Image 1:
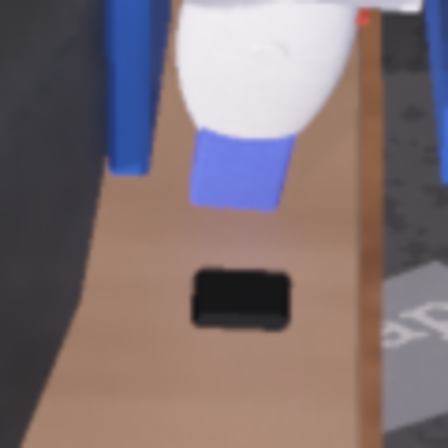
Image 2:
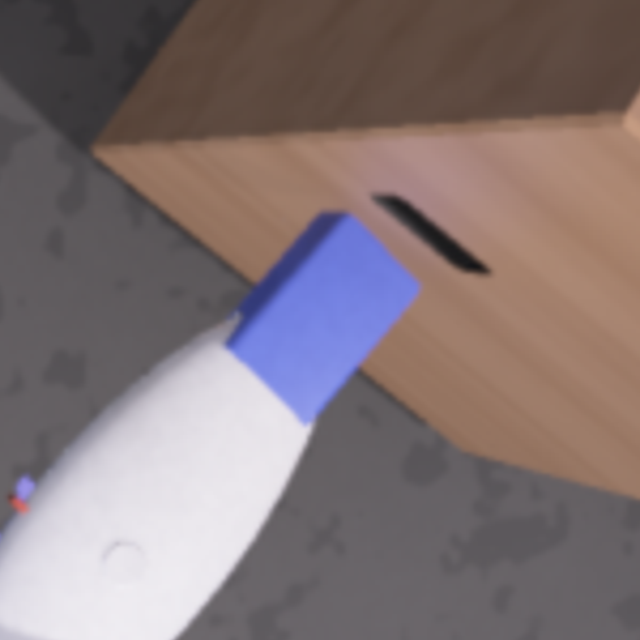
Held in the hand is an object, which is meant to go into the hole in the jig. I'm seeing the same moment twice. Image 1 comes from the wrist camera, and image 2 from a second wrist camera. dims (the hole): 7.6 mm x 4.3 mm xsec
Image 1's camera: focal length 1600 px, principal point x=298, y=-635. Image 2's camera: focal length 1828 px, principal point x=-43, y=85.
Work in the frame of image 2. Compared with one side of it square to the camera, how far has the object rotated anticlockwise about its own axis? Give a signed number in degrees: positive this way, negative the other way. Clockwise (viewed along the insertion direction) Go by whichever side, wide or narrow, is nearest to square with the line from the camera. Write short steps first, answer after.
Across its tip, its midline runs from x=332, y=208 to x=410, y=287
Square to the camera, that would run from x=326, y=210 to x=417, y=286
So it's rolled about 21° clockwise
Answer: -21
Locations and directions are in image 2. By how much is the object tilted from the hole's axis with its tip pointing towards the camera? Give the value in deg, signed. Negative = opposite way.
-2
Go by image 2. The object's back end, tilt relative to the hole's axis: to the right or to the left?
left
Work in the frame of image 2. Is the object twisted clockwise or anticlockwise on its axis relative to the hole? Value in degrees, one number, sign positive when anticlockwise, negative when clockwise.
+1
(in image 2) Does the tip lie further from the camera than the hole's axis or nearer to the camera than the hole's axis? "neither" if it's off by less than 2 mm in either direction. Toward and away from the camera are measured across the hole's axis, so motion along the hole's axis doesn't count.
further
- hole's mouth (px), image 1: x=241, y=299
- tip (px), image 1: x=235, y=184
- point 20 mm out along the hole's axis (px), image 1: x=238, y=171
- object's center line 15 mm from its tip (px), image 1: x=254, y=87
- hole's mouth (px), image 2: x=430, y=234
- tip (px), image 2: x=371, y=248
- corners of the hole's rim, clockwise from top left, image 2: x=364, y=194, x=400, y=194, x=499, y=276, x=459, y=272
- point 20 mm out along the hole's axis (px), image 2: x=236, y=526
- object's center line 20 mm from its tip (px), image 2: x=161, y=495
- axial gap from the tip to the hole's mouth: 0.5 mm
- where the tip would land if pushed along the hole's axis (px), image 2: x=376, y=241
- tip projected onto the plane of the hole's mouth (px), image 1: x=235, y=187
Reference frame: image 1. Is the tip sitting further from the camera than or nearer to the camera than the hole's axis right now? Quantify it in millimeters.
further, 8.3 mm
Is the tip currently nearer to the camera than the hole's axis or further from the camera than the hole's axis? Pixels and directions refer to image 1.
further
